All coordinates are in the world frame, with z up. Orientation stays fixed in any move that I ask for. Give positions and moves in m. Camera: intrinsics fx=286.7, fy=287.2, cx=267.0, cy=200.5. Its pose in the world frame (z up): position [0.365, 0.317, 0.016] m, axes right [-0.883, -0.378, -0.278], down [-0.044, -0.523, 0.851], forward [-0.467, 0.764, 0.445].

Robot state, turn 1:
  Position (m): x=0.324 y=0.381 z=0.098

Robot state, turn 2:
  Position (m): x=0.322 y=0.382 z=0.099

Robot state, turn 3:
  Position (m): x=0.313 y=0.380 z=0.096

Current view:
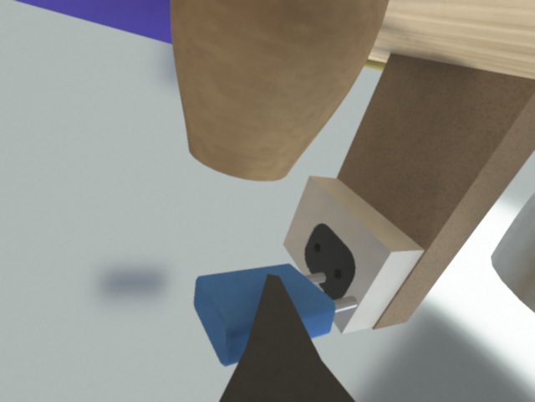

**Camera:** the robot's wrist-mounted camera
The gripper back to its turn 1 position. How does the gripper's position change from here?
x=0.011 y=0.001 z=0.002

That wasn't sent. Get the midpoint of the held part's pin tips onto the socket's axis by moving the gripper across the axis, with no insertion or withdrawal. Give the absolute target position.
x=0.313 y=0.399 z=0.098

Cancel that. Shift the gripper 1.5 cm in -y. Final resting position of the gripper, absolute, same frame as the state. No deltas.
x=0.313 y=0.365 z=0.096
